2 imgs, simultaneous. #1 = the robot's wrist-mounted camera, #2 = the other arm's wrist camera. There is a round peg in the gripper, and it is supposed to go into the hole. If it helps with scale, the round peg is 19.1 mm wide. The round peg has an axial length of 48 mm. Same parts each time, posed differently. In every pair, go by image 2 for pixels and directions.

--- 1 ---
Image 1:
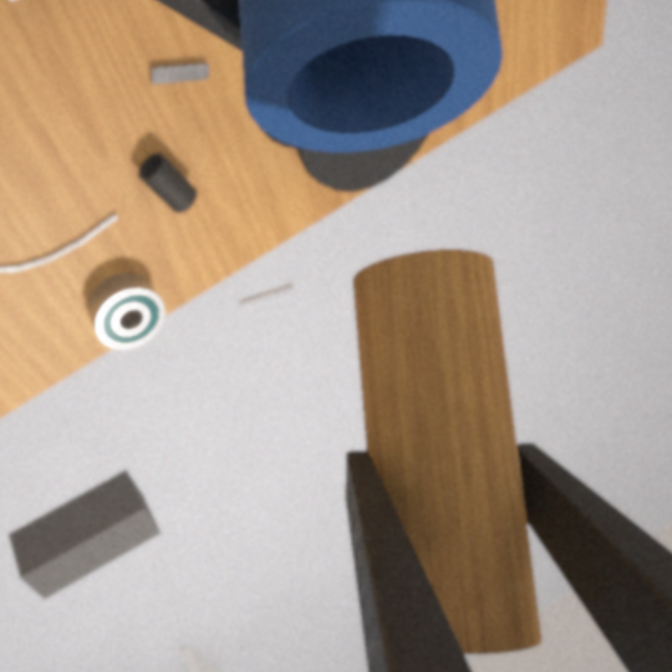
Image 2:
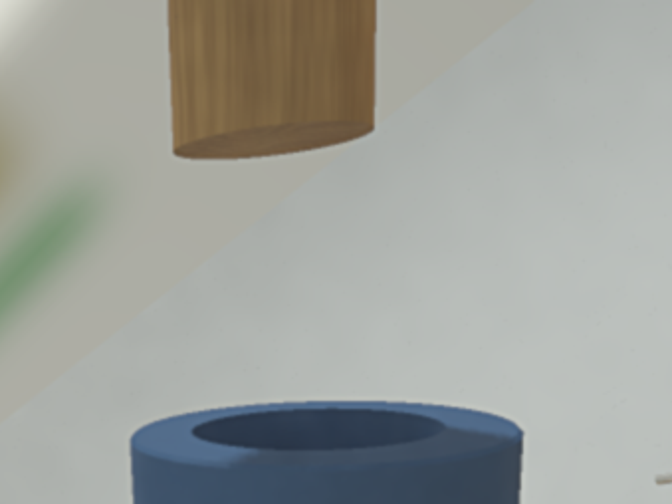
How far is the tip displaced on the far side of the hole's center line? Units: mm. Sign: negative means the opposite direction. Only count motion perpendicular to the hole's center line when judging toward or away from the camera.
4.2

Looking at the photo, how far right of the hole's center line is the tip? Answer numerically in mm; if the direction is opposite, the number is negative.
-3.8
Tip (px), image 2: x=270, y=142
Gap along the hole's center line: 27.8 mm

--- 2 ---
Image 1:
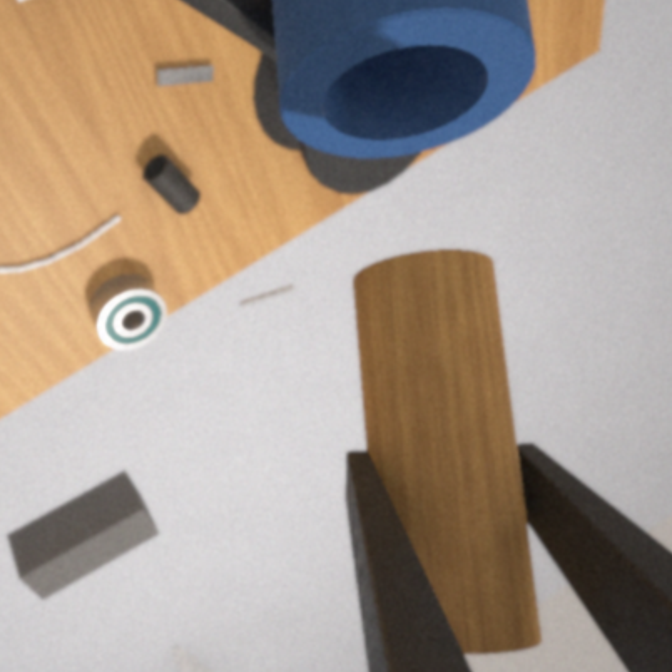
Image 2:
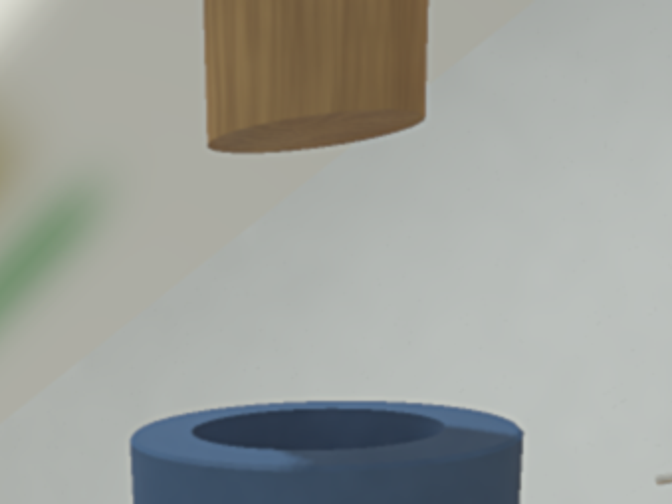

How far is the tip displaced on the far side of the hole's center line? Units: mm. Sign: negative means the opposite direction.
0.0

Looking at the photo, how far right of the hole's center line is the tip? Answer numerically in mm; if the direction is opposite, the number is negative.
0.0
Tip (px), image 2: x=311, y=134
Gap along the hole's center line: 27.4 mm

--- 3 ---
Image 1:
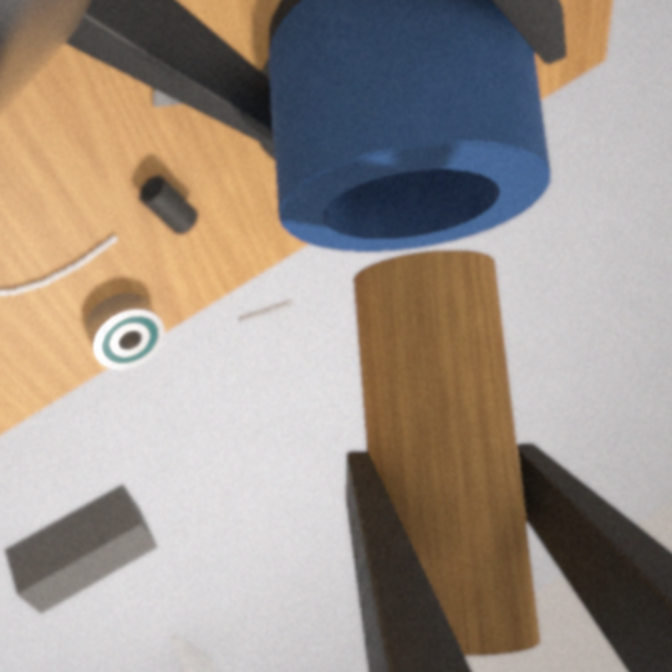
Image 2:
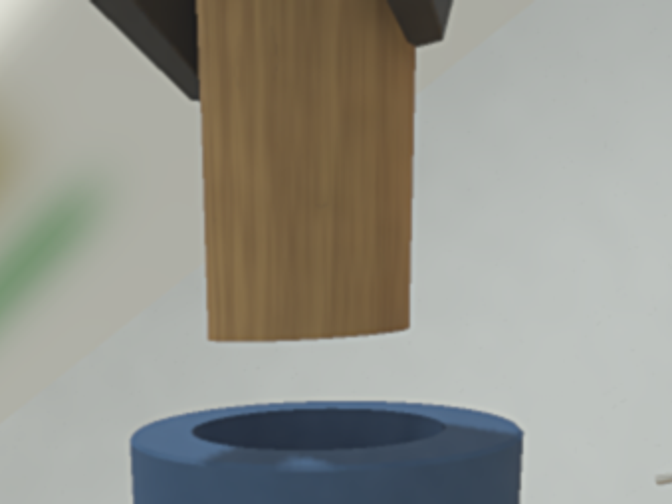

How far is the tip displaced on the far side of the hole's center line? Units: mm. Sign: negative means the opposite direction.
1.7

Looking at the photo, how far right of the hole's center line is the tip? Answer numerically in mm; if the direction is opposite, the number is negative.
-0.7
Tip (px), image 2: x=304, y=333
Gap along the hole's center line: 9.1 mm

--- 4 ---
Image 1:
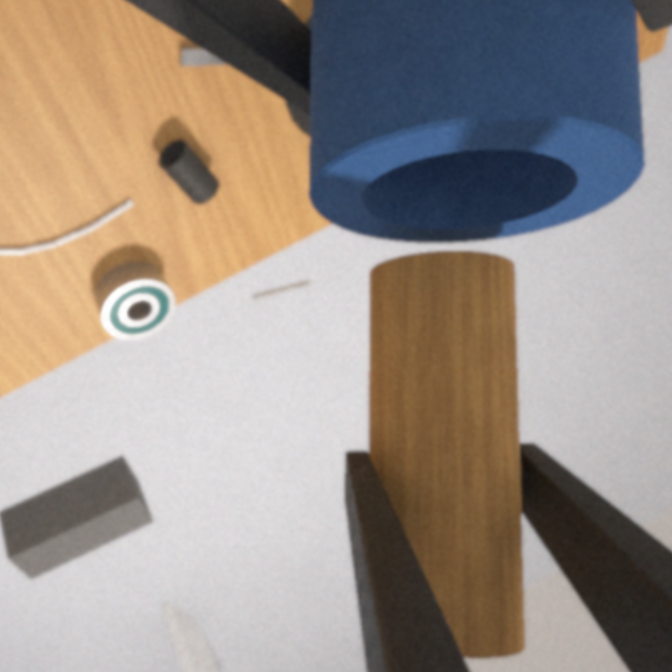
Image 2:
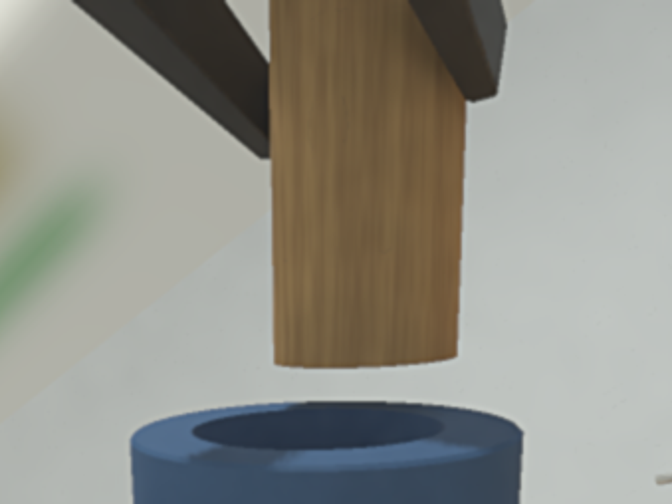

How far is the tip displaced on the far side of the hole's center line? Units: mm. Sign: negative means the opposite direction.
13.6

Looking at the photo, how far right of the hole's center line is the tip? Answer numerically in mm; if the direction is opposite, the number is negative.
4.9
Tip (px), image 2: x=361, y=359
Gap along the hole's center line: 5.2 mm
